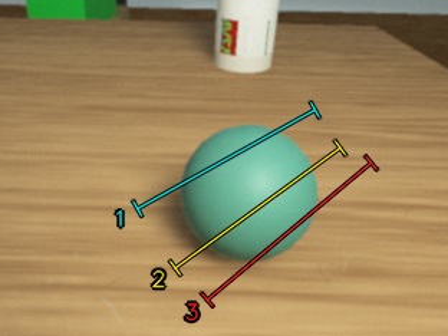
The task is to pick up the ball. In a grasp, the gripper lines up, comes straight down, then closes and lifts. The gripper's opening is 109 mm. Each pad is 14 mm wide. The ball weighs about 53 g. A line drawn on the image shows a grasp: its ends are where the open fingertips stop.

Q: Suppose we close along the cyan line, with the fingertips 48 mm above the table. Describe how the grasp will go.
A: It slips out of the fingers as they lift.
